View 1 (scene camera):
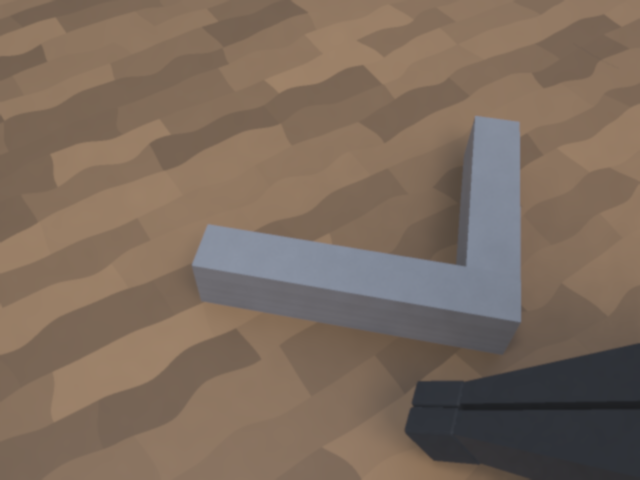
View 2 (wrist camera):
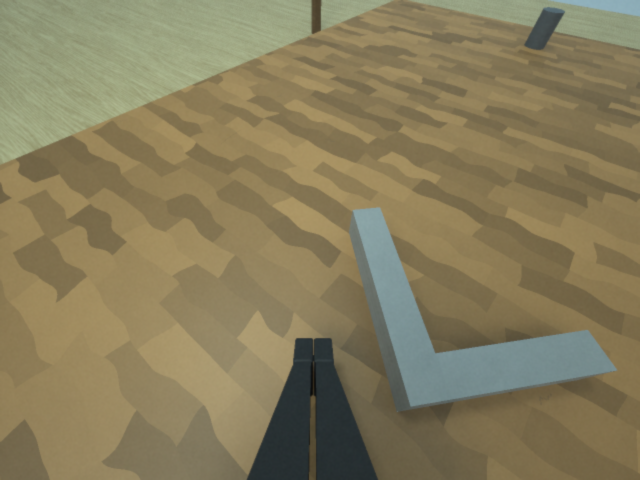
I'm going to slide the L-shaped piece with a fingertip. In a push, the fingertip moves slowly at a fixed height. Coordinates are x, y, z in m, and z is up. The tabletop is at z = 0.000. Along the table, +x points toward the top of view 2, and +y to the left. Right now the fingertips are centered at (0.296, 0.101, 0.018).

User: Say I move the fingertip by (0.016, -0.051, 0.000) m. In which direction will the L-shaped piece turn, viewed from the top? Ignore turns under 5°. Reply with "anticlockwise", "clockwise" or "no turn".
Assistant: no turn

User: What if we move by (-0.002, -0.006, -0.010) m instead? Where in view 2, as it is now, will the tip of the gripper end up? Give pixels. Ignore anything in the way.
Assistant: (325, 364)

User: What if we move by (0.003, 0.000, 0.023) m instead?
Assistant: (313, 330)

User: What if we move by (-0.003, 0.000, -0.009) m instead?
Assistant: (313, 366)
